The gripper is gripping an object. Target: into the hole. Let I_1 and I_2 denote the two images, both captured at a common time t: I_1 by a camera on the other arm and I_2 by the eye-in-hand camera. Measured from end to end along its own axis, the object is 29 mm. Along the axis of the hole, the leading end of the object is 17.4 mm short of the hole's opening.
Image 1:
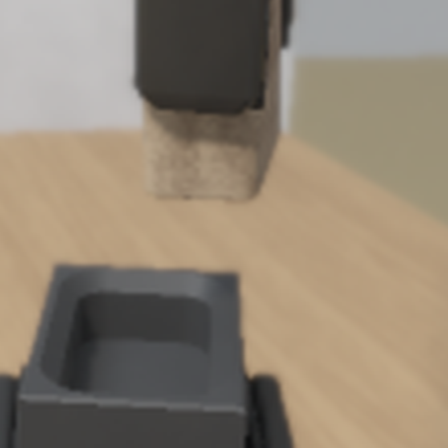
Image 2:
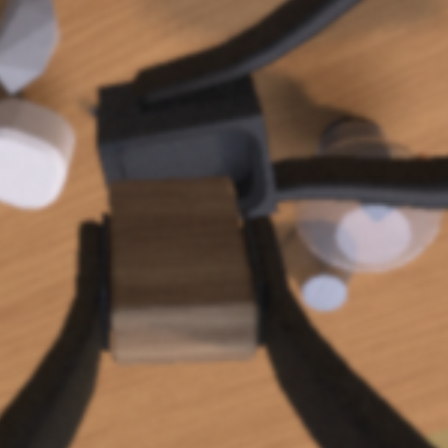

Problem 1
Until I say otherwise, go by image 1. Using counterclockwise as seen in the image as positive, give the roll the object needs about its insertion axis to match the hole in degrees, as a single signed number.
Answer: 9
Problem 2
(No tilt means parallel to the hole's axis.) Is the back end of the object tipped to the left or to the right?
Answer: left
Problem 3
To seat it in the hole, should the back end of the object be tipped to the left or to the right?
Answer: right
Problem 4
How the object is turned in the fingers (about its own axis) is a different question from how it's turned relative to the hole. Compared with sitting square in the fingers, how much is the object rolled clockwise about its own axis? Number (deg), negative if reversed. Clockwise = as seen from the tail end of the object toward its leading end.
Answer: 0
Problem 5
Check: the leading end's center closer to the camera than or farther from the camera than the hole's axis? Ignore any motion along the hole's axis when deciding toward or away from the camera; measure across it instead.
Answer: farther
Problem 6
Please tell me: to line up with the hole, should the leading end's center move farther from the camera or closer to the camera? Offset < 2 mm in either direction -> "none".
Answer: closer
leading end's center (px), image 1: (216,164)
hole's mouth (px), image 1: (139,326)
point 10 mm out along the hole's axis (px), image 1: (142,239)
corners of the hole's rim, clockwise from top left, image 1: (79,274), (211,281), (211,389), (55,380)
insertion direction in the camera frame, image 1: [-0.01, 0.93, 0.38]
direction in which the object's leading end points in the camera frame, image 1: [0.05, 0.92, 0.38]
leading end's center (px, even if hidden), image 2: (169,204)
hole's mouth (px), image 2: (188,179)
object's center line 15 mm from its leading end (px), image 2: (176,265)
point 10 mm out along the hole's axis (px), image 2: (192,211)
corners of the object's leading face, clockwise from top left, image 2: (110,181), (228,176), (227,226), (112,231)
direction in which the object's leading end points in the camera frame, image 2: [0.00, -0.50, 0.87]
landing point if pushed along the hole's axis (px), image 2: (164,149)
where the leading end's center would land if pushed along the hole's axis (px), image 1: (208,316)
